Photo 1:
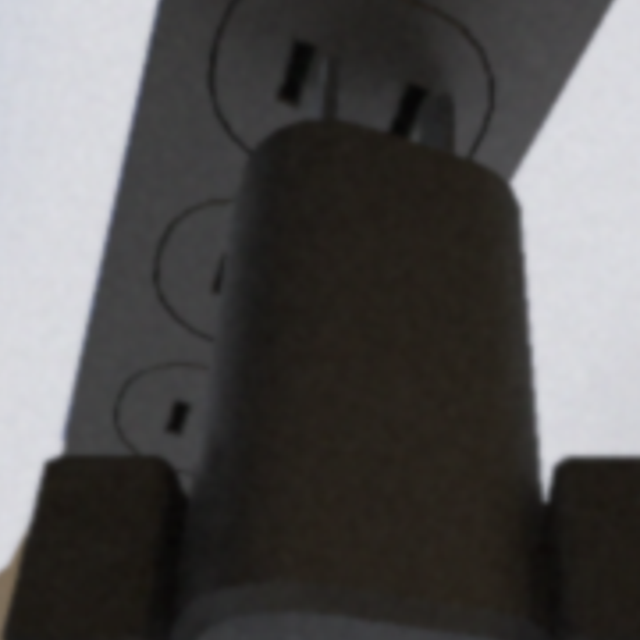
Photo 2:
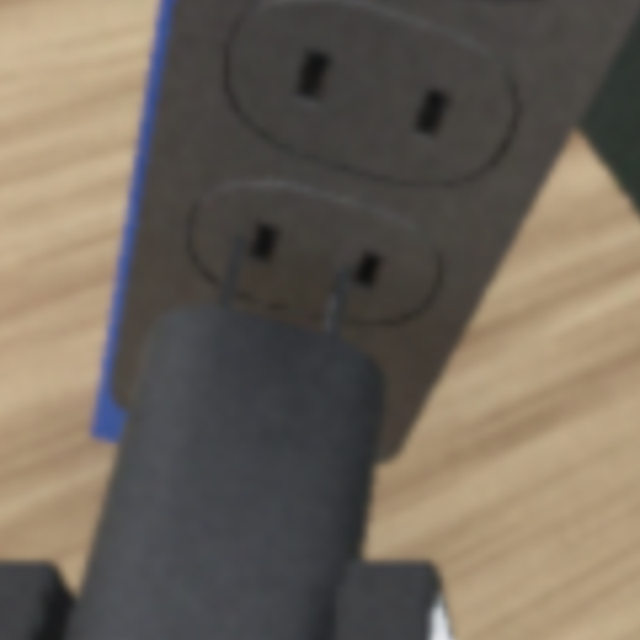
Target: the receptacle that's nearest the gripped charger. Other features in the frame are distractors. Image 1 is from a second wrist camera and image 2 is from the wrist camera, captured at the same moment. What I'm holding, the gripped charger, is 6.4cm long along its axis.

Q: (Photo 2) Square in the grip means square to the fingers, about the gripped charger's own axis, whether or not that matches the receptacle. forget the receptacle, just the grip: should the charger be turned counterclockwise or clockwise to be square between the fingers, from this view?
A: counterclockwise
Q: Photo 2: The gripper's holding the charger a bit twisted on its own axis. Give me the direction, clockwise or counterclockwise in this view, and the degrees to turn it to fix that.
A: Counterclockwise, 22.5°
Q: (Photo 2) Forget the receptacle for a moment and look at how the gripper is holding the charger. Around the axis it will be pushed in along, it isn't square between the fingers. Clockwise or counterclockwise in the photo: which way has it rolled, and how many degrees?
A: clockwise, 22.5 degrees
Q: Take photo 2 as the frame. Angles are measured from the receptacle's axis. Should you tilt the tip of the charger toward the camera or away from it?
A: toward
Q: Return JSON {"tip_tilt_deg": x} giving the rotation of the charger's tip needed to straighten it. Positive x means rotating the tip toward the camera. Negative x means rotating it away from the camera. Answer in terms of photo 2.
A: {"tip_tilt_deg": 8.6}
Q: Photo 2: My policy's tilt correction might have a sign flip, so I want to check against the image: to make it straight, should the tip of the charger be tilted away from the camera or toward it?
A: The tip should be tilted toward the camera.
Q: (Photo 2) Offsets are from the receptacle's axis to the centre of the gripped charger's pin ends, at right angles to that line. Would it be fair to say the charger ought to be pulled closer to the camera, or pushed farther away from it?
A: pulled
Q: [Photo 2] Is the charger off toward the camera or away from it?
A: away
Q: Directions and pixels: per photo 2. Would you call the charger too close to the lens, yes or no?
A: No
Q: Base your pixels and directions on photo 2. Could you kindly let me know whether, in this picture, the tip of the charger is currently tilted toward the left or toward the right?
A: The tip is tilted toward the right.
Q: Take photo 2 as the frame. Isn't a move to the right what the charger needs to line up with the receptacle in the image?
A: Yes
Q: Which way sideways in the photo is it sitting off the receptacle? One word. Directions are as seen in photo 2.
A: left
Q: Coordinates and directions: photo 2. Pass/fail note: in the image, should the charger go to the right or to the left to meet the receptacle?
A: To the right
